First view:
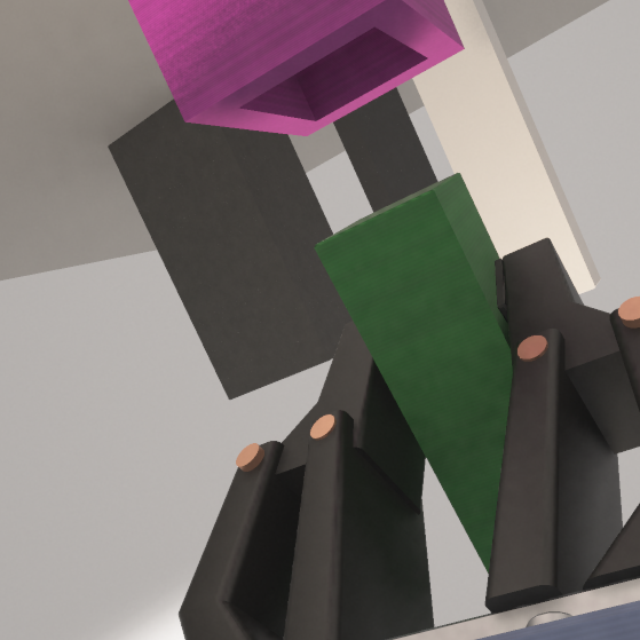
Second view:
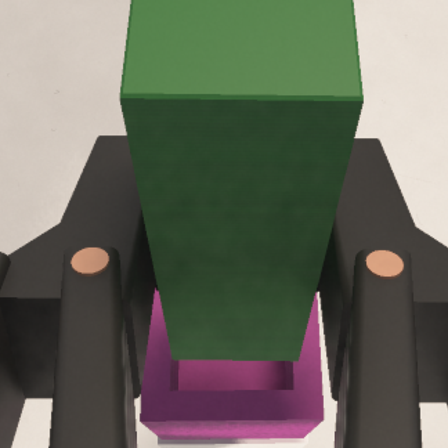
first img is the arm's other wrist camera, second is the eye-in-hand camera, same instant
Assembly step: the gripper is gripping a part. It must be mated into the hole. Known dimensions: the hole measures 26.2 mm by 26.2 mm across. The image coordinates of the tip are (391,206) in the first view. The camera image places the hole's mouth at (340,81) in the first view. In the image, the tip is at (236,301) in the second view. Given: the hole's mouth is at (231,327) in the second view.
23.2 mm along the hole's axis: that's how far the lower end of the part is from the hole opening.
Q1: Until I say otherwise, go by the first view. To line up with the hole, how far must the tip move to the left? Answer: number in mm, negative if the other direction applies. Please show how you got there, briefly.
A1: Tip at (391,206), hole at (340,81)
Gap along the axis ≈ 23.2 mm
Pushed straight in, it lands at (336,84)
Its miss has a component of 5.1 px to the left
Scale that way ≈ 5.73 px/mm
Offset = 5.1 / 5.73 = 0.9 mm
So: -0.9
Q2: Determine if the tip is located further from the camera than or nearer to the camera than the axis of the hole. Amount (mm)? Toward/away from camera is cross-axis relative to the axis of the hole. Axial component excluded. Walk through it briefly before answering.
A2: Tip at (391,206), hole at (340,81)
Gap along the axis ≈ 23.2 mm
Pushed straight in, it lands at (336,84)
Its miss has a component of 0.8 px further from the camera
Scale that way ≈ 1.85 px/mm
Offset = 0.8 / 1.85 = 0.4 mm
So: 0.4 mm further
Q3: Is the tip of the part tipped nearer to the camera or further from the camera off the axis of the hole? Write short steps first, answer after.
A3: If it were straight, the part would be seen about 84° from end-on
It's seen about 92° from end-on
Its tail end leans 92 - 84 = 8° further from the camera, so its tip points nearer to the camera
So: Nearer
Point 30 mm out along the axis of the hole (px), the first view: (411,239)
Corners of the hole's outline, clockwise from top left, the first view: (238,108), (374,26), (428,58), (316,121)
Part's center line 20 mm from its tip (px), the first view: (440,304)
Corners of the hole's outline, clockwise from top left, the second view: (172,269), (289,268), (294,389), (169,390)
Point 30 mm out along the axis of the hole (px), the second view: (230,293)
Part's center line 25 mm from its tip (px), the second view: (237,243)
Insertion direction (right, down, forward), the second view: [0.00, 0.42, 0.91]
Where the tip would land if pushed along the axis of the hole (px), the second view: (235,327)
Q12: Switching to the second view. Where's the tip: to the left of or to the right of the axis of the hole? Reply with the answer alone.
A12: Right
